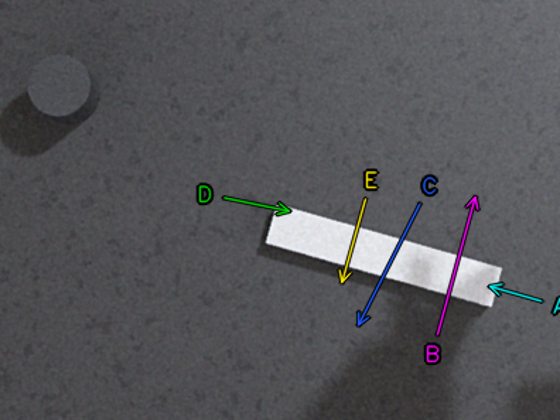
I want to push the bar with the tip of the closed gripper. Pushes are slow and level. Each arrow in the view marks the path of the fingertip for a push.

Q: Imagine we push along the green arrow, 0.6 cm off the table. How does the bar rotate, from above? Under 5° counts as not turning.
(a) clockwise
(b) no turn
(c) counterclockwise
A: b
